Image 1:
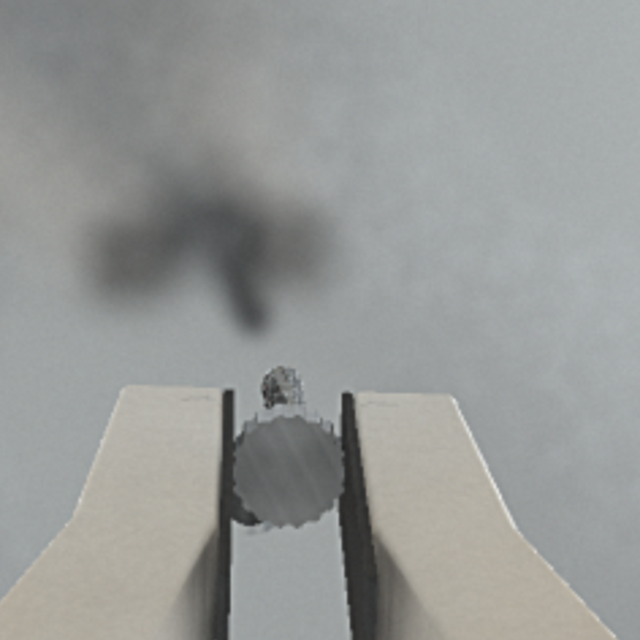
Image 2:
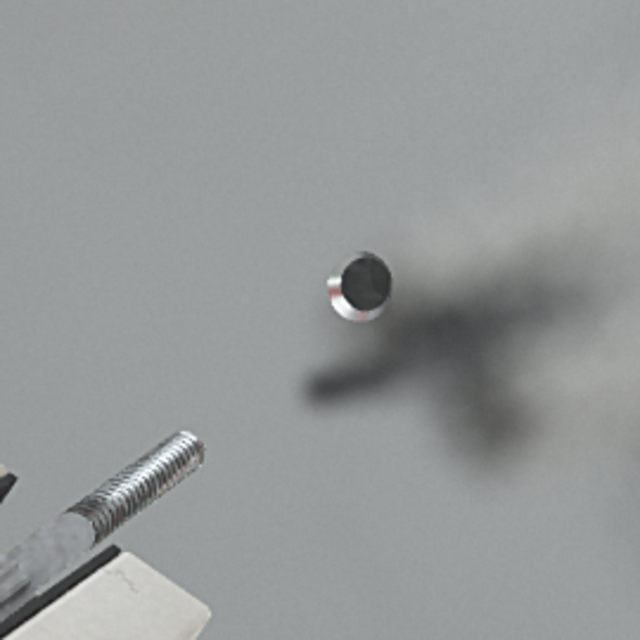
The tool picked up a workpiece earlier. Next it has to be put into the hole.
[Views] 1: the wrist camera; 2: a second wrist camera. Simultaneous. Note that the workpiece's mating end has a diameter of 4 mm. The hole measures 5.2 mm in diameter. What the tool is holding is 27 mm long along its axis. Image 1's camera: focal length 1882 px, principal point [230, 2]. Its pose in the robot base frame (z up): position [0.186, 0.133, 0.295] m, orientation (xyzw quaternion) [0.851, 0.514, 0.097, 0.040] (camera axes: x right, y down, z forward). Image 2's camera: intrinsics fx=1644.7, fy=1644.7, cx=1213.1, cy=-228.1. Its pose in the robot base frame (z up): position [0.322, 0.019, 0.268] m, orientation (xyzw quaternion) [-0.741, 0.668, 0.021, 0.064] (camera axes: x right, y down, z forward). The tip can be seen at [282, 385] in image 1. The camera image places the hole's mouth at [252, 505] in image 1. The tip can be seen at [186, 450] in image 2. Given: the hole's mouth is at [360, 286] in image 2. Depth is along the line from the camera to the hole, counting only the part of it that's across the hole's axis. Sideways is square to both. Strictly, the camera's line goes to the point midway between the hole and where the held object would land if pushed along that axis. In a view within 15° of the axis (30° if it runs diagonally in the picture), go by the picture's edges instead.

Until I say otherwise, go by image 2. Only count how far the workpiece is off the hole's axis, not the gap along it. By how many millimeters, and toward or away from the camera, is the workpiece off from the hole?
14.7 mm away from the camera.
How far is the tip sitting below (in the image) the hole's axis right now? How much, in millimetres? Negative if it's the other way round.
+7.8
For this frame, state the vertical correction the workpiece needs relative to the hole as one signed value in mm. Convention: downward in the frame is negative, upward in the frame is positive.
+7.8 mm
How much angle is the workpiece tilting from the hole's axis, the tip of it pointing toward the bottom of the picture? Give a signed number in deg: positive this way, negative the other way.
-9.7
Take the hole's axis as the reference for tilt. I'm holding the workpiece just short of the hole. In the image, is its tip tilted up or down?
Up
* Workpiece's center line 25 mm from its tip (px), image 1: [288, 464]
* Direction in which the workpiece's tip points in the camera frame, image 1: [0.01, -0.06, 1.00]
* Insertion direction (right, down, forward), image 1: [-0.12, -0.17, 0.98]
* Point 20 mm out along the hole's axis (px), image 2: [213, 343]
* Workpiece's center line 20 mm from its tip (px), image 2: [15, 576]
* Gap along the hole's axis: 9.3 mm
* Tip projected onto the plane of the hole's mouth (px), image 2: [256, 418]
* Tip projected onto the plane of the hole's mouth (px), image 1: [268, 351]
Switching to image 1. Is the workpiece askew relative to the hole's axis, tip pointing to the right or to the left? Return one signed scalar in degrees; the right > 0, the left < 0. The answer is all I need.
+5.1
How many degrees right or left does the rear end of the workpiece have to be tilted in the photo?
5.1° right.
